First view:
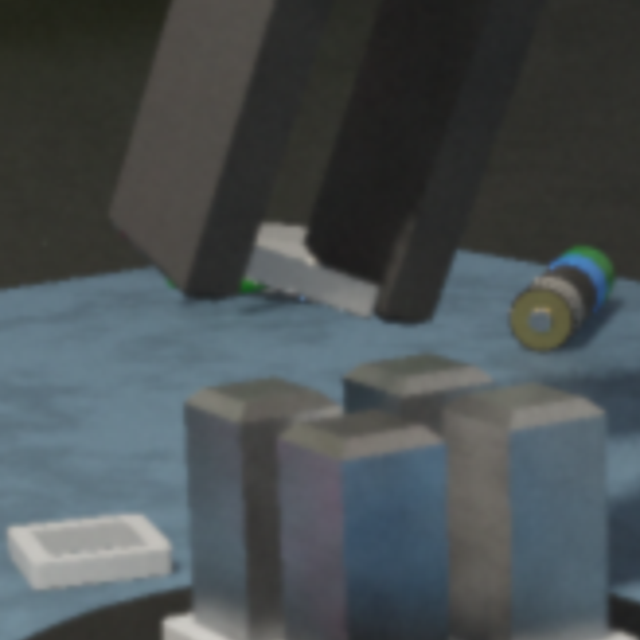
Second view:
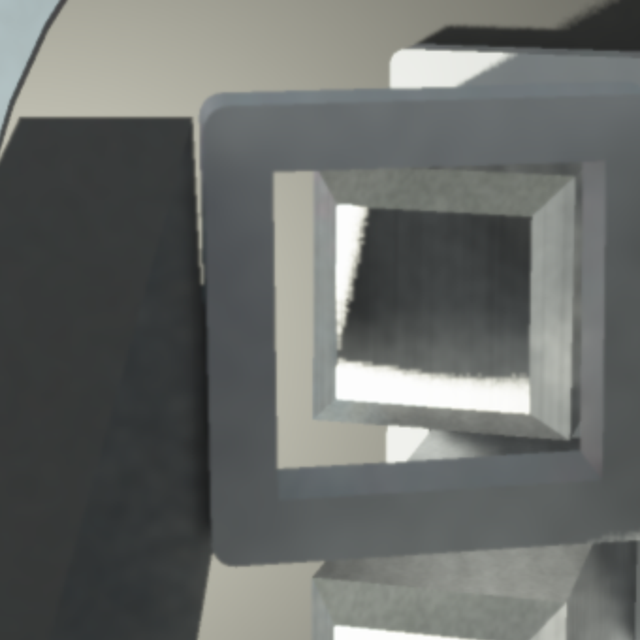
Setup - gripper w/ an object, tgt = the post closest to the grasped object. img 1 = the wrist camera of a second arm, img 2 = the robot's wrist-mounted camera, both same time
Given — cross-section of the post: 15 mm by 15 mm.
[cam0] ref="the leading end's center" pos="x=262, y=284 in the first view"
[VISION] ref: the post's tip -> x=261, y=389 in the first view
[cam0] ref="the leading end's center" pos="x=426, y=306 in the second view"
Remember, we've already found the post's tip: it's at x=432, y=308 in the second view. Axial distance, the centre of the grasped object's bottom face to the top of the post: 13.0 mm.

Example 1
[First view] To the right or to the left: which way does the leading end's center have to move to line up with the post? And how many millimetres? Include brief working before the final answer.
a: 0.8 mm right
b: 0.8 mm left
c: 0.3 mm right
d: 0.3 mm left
Leading end at x=262, y=284, post at x=261, y=389
Gap along the axis ≈ 13.0 mm
Pushed straight on, it lands at x=266, y=382
Its miss has a component of 5.8 px to the right
Scale that way ≈ 7.65 px/mm
Offset = 5.8 / 7.65 = 0.8 mm
Final answer: b
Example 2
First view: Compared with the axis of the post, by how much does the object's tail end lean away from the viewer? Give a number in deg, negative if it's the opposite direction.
+11
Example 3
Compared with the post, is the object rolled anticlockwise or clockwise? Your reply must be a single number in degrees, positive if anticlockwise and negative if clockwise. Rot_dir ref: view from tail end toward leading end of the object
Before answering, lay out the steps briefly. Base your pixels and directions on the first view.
Across its leading end, its midline runs from x=194, y=260 to x=328, y=306
Matched to the post, that would run from x=193, y=260 to x=329, y=306
So it's rolled about 1° anticlockwise
Final answer: +1
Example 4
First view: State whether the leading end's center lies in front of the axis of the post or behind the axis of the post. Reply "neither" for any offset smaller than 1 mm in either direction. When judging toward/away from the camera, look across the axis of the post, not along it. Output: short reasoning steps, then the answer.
The first view: leading end at x=262, y=284, post at x=261, y=389
The second view: leading end at x=426, y=306, post at x=432, y=308
Let g be the gap along the axis, d the offset away from the first view's camera, and s the offset to the right in the first view
s ≈ 0.8 mm
In the first view it looks 13.6 mm out along the axis: 0.98 g + 0.22 d = 13.6
In the second view it looks 0.1 mm out along the axis: 0.32 g - 0.92 d - 0.23 s = 0.1
Solving: g = 12.9 mm, d = 4.2 mm
Final answer: Behind
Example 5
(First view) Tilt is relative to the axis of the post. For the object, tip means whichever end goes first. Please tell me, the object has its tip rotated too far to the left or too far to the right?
Too far to the left.
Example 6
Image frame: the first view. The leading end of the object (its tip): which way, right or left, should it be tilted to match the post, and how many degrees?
Right, 20°
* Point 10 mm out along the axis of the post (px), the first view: x=258, y=313
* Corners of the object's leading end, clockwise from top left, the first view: x=153, y=247, x=236, y=274, x=372, y=321, x=286, y=293
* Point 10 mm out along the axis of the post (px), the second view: x=387, y=353
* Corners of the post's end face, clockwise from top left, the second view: x=337, y=205, x=532, y=216, x=528, y=413, x=336, y=398
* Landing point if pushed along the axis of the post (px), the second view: x=481, y=253
